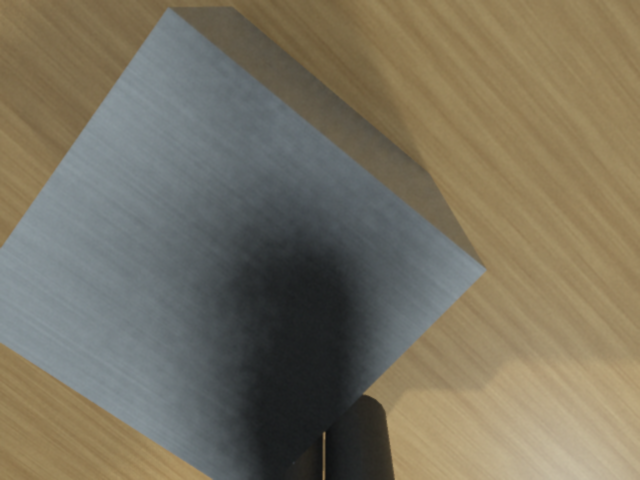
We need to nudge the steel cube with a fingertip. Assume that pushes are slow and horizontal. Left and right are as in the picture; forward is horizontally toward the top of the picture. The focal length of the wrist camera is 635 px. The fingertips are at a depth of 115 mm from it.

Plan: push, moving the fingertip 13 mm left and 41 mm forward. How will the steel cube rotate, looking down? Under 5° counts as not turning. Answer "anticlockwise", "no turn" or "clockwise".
clockwise
